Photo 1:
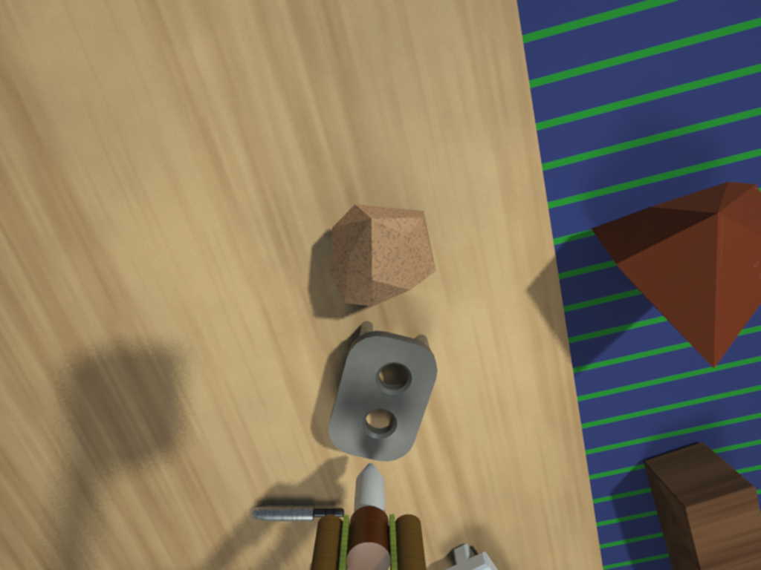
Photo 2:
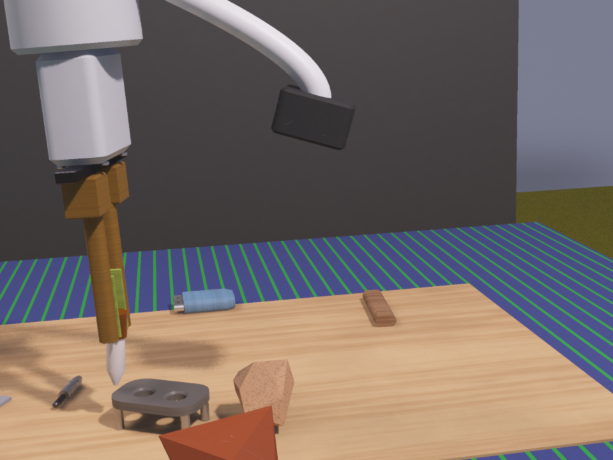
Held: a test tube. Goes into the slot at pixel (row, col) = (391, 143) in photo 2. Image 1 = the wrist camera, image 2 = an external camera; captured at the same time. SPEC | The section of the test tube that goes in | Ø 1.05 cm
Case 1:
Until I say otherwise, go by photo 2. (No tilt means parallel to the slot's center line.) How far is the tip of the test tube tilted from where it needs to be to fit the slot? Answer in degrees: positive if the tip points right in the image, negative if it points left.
-5°
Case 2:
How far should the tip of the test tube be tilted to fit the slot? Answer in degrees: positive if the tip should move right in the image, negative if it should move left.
+5°
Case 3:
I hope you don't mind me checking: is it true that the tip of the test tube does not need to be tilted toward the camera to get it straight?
No
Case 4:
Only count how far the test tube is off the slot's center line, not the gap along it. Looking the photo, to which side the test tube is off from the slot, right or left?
Left
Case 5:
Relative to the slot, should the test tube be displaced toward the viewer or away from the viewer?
Toward the viewer
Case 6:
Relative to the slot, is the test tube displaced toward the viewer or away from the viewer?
Away from the viewer
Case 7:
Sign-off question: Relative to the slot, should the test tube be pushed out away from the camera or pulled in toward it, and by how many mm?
In toward the camera, 8.5 mm
